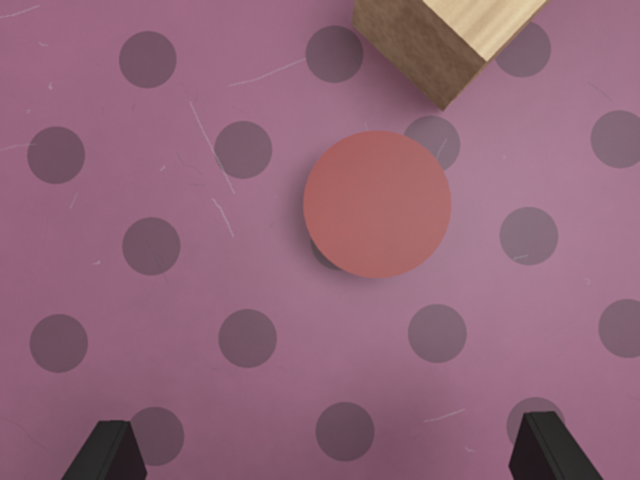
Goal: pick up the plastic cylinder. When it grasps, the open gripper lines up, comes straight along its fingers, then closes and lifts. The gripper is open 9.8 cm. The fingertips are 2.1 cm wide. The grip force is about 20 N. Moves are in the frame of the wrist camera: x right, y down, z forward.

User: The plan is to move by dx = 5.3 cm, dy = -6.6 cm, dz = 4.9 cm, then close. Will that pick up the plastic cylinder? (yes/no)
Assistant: no

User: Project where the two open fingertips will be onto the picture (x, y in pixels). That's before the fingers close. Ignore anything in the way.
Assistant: (335, 208) and (598, 202)
